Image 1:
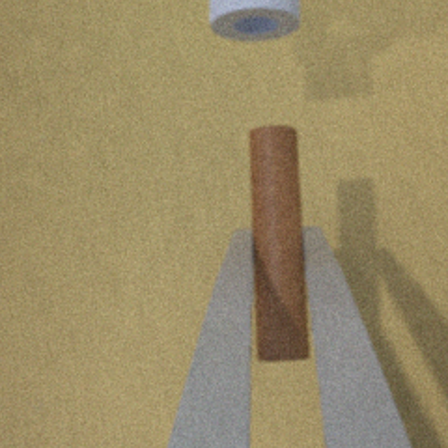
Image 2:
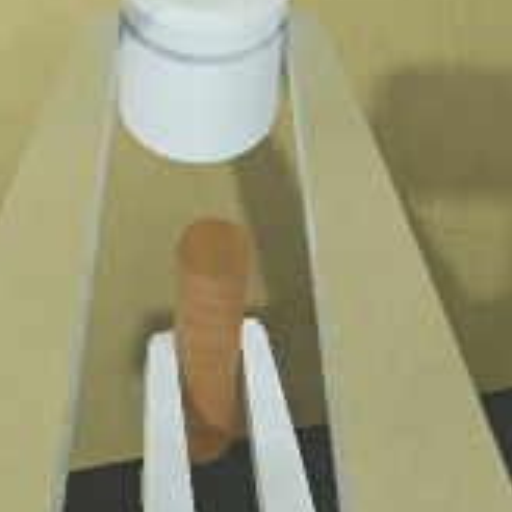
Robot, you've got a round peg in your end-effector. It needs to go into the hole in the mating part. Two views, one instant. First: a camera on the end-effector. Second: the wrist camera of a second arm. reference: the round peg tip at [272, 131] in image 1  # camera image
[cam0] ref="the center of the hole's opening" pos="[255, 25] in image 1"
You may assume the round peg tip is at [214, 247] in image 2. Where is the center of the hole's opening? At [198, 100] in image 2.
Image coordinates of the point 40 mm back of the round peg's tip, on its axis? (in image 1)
[281, 325]
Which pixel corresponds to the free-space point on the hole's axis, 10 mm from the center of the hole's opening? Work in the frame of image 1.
[257, 65]
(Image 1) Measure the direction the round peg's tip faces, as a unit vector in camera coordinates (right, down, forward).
[-0.04, -0.94, 0.34]
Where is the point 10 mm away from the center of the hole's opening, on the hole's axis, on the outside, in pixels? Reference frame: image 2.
[194, 152]
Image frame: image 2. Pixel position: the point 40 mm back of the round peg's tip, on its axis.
[201, 409]
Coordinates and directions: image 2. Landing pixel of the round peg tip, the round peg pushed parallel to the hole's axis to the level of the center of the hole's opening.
[224, 116]
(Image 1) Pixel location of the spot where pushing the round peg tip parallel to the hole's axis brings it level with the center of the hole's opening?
[267, 19]
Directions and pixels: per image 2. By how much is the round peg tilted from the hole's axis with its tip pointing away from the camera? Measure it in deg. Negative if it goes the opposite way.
0.0
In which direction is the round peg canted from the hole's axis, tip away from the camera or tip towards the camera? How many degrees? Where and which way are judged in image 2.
0.0°
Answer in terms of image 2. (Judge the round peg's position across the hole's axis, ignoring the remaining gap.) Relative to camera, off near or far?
Near
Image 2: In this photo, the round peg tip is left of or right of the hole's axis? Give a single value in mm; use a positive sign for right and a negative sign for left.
3.8
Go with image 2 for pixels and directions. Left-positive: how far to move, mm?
3.8 mm
